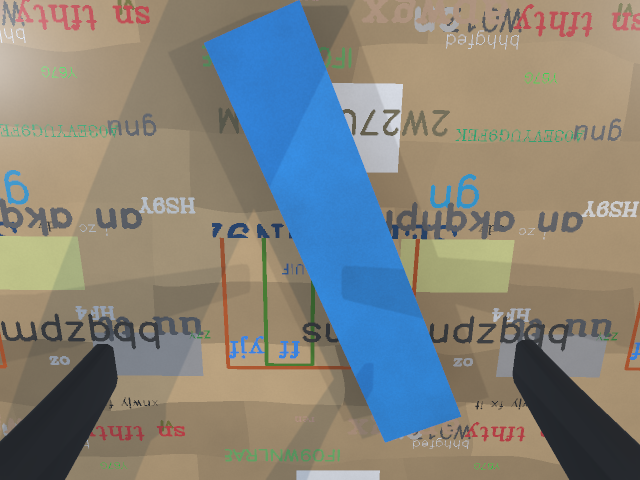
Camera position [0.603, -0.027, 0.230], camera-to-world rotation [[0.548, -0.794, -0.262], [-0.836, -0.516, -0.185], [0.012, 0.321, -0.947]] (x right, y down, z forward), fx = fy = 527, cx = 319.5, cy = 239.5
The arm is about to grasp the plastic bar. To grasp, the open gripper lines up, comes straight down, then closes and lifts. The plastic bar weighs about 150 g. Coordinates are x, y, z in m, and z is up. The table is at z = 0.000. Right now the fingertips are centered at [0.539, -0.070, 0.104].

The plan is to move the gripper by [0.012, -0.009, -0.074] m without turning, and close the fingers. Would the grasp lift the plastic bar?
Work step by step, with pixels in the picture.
Open fingertips: [214, 253] and [483, 250]
Their height above the table: 0.030 m
Way in: clear.
Between the pads: nothing. They close 0.007 m short of it.
Answer: No

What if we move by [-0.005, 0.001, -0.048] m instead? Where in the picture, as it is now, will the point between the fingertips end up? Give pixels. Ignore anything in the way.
[304, 298]

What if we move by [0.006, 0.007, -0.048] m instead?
[309, 266]

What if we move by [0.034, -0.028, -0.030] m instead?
[447, 275]
